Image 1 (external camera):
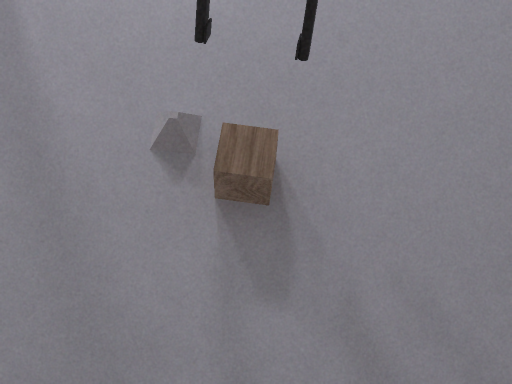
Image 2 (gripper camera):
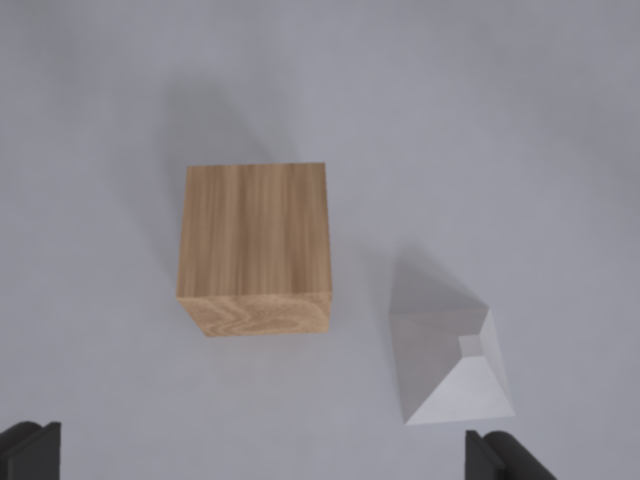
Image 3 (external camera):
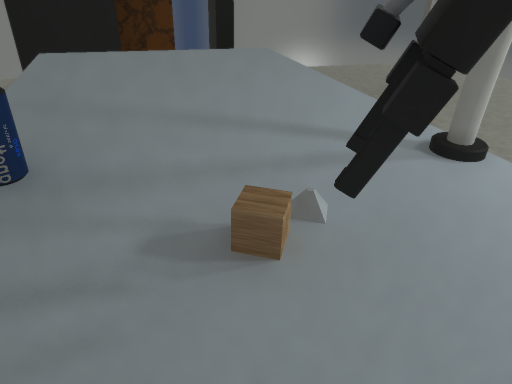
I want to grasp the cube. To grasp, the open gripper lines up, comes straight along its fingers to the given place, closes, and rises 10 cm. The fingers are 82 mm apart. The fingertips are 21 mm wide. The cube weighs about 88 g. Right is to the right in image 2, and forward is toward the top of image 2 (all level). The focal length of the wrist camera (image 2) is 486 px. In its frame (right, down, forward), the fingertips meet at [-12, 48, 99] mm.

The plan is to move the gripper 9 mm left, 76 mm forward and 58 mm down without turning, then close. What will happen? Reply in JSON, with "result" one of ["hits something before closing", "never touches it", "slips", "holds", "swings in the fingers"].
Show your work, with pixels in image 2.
Open fingertips: [154, 250] and [371, 255]
Their height above the table: 40 mm
Way in: clear.
The fingers overlap it by 19 mm from their tips.
Width at the pads: 53 mm
Once gripped, the pads press on it head-on.
Weight: about 88 g
Center of mass: [262, 254]
The pads can hold that.
Answer: {"result": "holds"}
